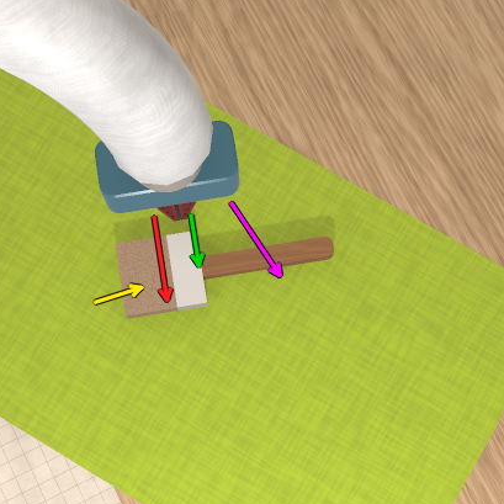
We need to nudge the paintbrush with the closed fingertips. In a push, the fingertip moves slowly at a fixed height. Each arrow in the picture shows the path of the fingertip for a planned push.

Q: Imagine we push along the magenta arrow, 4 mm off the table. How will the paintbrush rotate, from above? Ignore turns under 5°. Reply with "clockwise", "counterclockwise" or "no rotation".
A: clockwise
